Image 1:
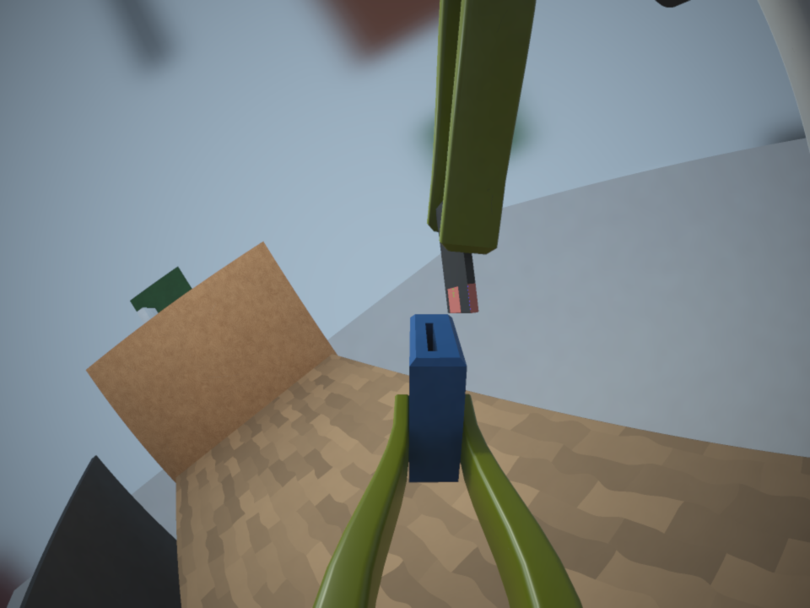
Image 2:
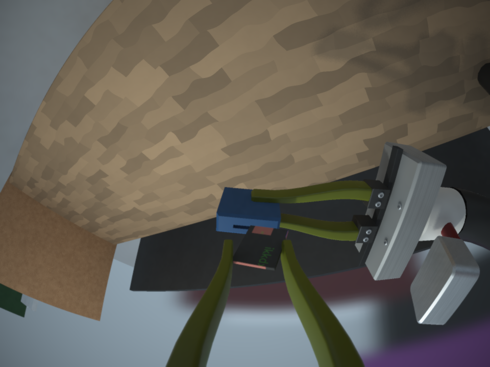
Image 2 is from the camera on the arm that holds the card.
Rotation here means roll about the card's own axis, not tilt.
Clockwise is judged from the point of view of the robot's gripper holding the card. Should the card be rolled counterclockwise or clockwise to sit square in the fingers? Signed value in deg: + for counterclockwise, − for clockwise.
-7
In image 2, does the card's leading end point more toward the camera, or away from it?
away
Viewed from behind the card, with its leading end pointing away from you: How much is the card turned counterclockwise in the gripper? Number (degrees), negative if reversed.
7
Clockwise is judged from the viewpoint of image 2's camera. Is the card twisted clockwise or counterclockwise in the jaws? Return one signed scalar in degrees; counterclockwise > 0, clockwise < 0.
7
